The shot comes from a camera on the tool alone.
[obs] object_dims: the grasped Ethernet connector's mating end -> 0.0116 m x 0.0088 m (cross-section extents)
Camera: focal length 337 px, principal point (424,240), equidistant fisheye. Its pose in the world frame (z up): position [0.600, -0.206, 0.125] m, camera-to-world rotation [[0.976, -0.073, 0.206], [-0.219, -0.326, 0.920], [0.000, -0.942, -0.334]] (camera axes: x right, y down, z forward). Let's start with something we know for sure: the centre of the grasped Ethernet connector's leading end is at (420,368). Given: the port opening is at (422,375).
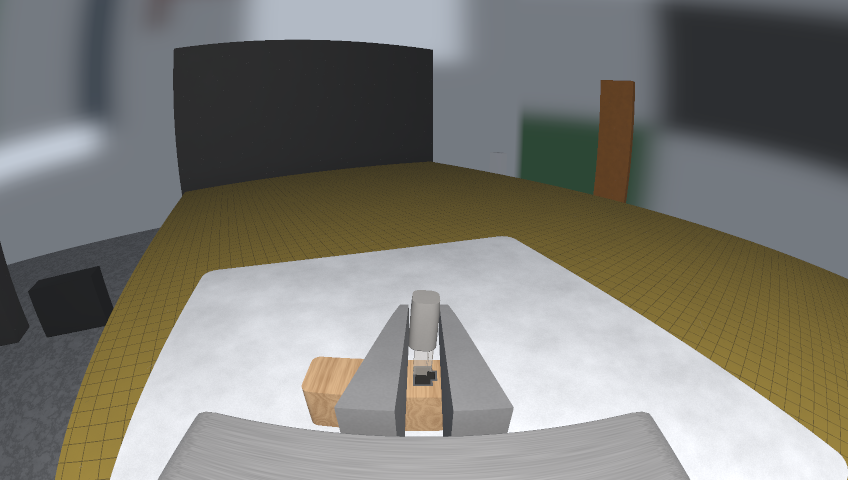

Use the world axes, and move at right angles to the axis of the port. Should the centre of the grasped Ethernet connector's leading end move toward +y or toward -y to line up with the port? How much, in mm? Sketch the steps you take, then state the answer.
Move to the right ≈ 1.3 mm, along [0.98, -0.21, 0.00]
Move further from the camera ≈ -4.8 mm, along [0.21, 0.98, 0.00]
y: 1.3 × -0.21 + -4.8 × 0.98 = -5.0 mm
Answer: -y, 5.0 mm
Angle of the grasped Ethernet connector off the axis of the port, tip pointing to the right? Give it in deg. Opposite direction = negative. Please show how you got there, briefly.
Tip at (420,368)
30 mm back along its center line: (424,315)
If it were straight, that would be at (419,317)
The difference has a component of 5.0 px to the right
At about 2.25 px/mm, that's 5.0 / 2.25 = 2.2 mm
Its top leans asin(2.2 / 30) = 4° that way, so its tip points to the left
Answer: -4
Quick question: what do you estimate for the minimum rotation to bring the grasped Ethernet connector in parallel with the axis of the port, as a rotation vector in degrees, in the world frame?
[3, -5, 0]
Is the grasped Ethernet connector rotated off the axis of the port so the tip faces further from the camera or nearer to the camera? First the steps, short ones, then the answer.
If it were straight, the grasped Ethernet connector would be seen about 49° from end-on
It's seen about 53° from end-on
Its top leans 53 - 49 = 4° further from the camera, so its tip points nearer to the camera
Answer: nearer
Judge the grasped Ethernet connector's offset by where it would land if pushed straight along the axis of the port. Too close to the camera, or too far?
Too far.
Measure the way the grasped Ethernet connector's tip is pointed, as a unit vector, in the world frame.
[-0.09, -0.06, -0.99]
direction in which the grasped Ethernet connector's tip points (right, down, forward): [-0.07, 0.96, 0.26]
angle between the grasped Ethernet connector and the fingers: 94°
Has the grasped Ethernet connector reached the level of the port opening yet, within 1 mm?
yes
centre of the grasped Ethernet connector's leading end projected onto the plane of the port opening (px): (420,369)
